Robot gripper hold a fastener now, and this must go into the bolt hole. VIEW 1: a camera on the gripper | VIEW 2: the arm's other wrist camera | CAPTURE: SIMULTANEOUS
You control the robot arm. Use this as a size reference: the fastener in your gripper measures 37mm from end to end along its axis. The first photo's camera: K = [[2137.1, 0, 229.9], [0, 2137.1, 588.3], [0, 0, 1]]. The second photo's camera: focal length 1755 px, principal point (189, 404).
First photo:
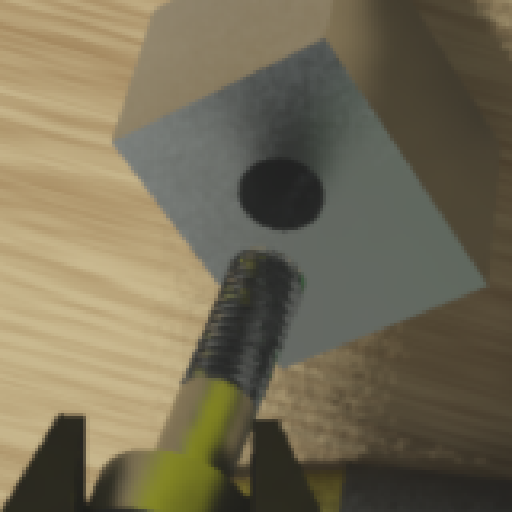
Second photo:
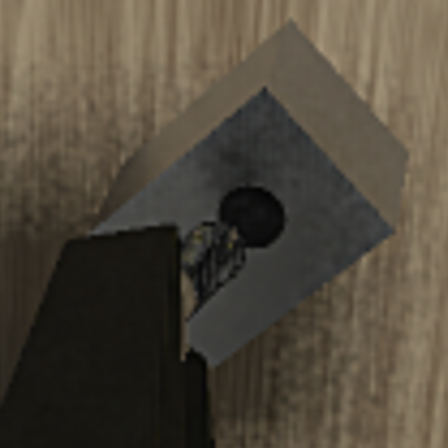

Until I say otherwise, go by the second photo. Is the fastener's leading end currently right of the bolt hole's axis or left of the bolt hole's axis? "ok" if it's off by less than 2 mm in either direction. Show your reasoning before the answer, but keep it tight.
Tip at (216, 250), bolt hole at (251, 217)
Gap along the axis ≈ 9.0 mm
Pushed straight in, it lands at (227, 219)
Its miss has a component of 21.8 px left
Scale that way ≈ 7.76 px/mm
Offset = 21.8 / 7.76 = 2.8 mm
=> left
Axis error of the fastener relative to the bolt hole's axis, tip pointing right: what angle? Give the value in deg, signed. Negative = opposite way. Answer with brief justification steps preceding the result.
Tip at (216, 250)
10 mm back along its center line: (187, 275)
If it were straight, that would be at (203, 287)
The difference has a component of 18.6 px left
At about 8.34 px/mm, that's 18.6 / 8.34 = 2.2 mm
Its tail end leans asin(2.2 / 10) = 13° that way, so its tip points right
=> 13
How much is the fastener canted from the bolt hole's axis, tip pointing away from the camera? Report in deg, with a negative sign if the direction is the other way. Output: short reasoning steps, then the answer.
Tip at (216, 250)
10 mm back along its center line: (187, 275)
If it were straight, that would be at (203, 287)
The difference has a component of 4.4 px towards the camera
At about 7.38 px/mm, that's 4.4 / 7.38 = 0.6 mm
Its tail end leans asin(0.6 / 10) = 3° that way, so its tip points away from the camera
=> 3
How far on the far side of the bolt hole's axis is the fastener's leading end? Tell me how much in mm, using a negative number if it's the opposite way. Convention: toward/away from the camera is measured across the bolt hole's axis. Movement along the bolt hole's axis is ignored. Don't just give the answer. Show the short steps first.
The second photo: tip at (216, 250), bolt hole at (251, 217)
The first photo: tip at (268, 274), bolt hole at (281, 194)
Let g be the gap along the axis, d the offset away from the second photo's camera, and s the offset to the right in the second photo
s ≈ -2.8 mm
In the second photo it looks 5.2 mm out along the axis: 0.44 g + 0.9 d + 0.01 s = 5.2
In the first photo it looks 0.4 mm across the axis (right is positive): 0.95 d + 0.32 s = 0.4
Solving: g = 9.1 mm, d = 1.4 mm
=> 1.4
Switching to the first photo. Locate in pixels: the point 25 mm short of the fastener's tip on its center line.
(191, 468)
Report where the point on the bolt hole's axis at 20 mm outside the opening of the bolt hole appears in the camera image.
(254, 318)
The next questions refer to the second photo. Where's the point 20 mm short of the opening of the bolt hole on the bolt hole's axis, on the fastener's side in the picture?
(227, 289)
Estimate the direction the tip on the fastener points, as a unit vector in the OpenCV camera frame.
[0.36, -0.37, 0.85]
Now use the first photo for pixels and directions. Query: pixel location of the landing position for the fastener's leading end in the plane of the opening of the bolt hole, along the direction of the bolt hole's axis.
(280, 220)
